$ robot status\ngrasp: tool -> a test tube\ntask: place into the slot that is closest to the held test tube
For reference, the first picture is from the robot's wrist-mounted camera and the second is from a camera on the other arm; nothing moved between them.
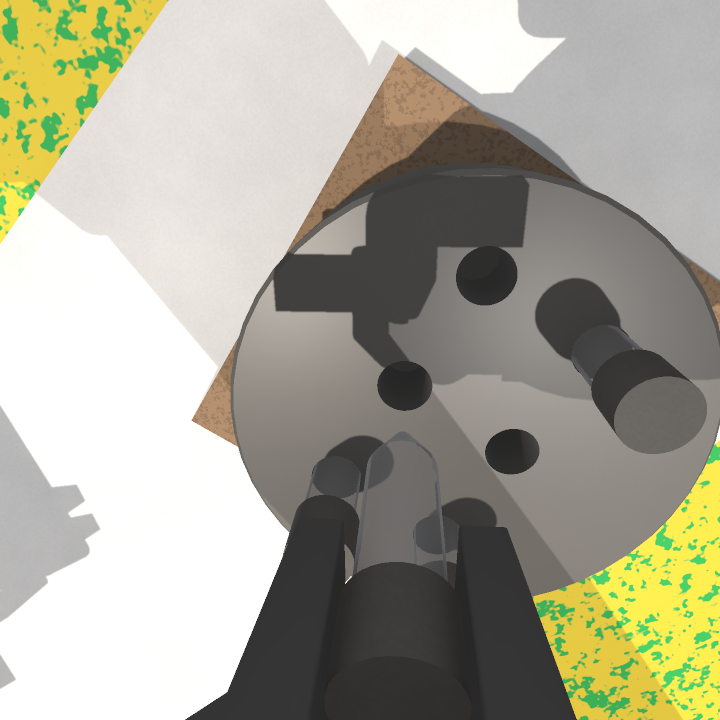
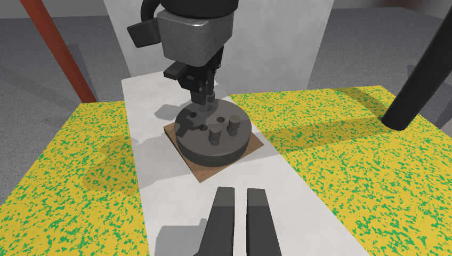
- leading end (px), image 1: (402, 438)
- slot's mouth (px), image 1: (404, 386)
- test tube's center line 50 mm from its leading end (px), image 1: (398, 640)
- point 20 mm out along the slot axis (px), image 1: (403, 424)
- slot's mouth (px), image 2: (203, 127)
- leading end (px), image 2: (202, 116)
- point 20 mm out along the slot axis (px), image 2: (202, 119)
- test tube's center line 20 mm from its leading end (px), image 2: (202, 106)
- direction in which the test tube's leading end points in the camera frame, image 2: [-0.07, 0.66, 0.75]
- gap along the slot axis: 27 mm
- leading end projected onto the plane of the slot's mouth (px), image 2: (203, 127)
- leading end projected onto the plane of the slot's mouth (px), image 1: (404, 385)
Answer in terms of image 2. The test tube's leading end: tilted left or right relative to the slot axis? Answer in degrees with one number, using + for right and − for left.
0
